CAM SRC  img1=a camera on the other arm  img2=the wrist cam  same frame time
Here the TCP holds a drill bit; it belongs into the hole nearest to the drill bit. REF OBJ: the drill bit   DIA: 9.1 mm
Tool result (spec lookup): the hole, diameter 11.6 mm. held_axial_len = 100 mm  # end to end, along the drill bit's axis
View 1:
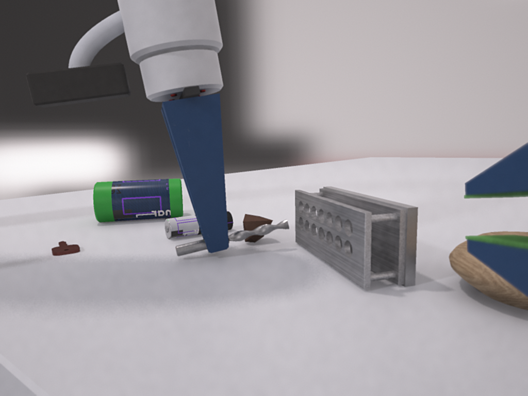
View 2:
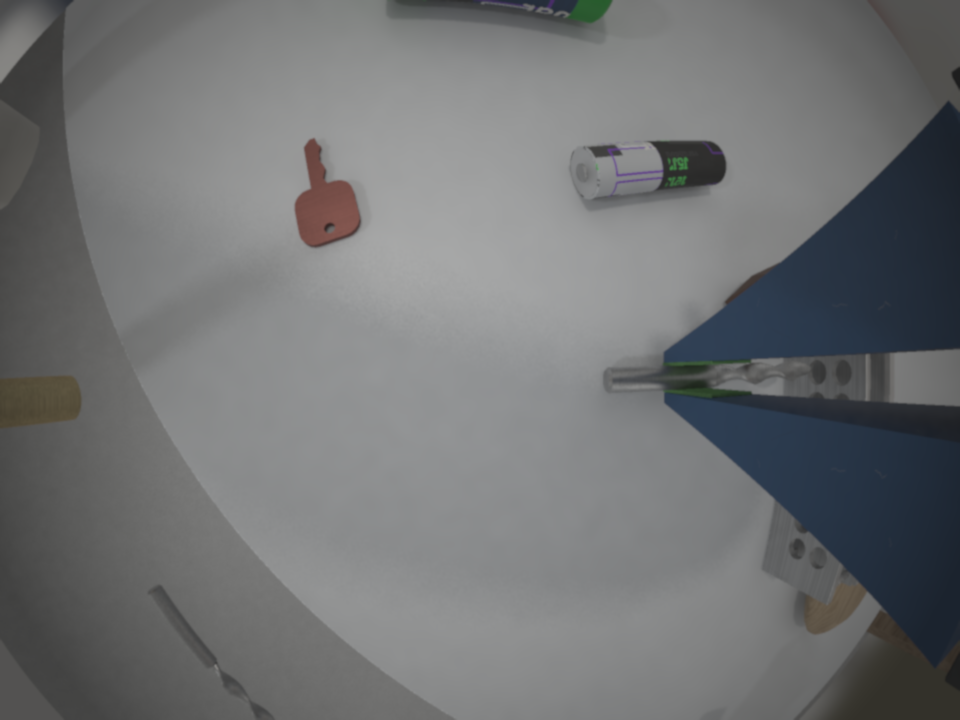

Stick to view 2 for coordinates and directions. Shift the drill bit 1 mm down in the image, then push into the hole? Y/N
No. Swing the drill bit's tail end 9° closer to the camera, pivoting on its leading end. Then make that move, and guide it straight in.
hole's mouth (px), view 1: [301, 223]
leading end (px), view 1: [287, 224]
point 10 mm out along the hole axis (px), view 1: [290, 224]
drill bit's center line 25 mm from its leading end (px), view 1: [261, 230]
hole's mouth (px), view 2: [816, 372]
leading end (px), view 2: [804, 370]
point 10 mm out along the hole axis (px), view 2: [806, 373]
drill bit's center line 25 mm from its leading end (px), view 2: [767, 372]
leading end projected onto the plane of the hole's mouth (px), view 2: [816, 369]
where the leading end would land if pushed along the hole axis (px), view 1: [300, 223]

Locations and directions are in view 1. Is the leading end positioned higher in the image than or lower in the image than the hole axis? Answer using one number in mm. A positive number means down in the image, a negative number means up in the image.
0

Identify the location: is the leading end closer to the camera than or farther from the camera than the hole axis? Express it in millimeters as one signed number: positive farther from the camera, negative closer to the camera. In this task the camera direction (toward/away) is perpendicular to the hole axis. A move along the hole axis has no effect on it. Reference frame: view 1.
1
